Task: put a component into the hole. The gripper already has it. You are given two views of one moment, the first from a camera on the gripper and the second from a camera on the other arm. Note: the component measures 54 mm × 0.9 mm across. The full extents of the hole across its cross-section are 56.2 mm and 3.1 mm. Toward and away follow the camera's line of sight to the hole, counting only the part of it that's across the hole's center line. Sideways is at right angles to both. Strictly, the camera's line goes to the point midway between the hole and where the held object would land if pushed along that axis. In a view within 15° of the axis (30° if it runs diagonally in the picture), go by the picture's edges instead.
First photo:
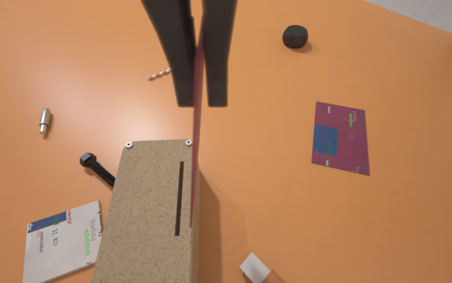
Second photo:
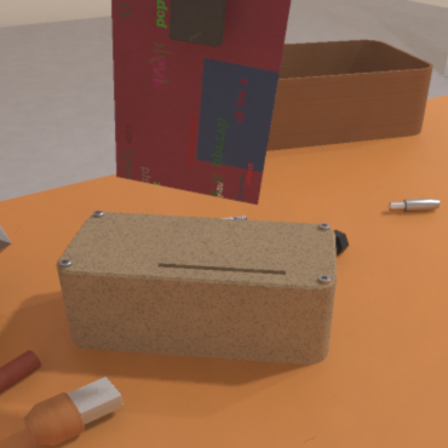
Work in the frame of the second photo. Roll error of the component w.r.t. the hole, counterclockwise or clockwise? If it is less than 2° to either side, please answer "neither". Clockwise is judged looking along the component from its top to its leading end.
clockwise
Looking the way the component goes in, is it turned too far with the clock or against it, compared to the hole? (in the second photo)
With it
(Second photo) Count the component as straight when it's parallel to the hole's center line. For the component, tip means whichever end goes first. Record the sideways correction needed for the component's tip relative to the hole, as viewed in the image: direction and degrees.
Right, 6°
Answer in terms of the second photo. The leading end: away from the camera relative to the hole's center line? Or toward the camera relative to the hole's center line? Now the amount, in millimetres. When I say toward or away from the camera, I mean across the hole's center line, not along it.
toward, 13.7 mm
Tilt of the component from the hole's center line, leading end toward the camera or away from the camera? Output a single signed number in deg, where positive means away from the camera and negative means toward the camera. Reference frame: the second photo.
9
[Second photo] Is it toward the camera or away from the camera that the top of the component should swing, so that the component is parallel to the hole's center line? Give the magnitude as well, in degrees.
away, 9°
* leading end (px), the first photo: x=195, y=179
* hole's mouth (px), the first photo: x=179, y=195
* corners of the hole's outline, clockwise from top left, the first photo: x=180, y=161, x=184, y=161, x=179, y=235, x=174, y=236
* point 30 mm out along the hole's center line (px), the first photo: x=172, y=175
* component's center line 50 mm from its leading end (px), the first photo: x=198, y=109
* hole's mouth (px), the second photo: x=221, y=268
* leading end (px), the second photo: x=187, y=190
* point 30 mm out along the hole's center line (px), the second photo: x=220, y=205
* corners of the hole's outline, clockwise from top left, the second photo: x=158, y=263, x=285, y=271, x=285, y=274, x=157, y=266
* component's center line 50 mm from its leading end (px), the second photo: x=196, y=54
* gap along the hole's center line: 42.8 mm
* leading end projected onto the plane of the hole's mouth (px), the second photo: x=192, y=286
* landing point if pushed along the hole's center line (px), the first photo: x=201, y=207
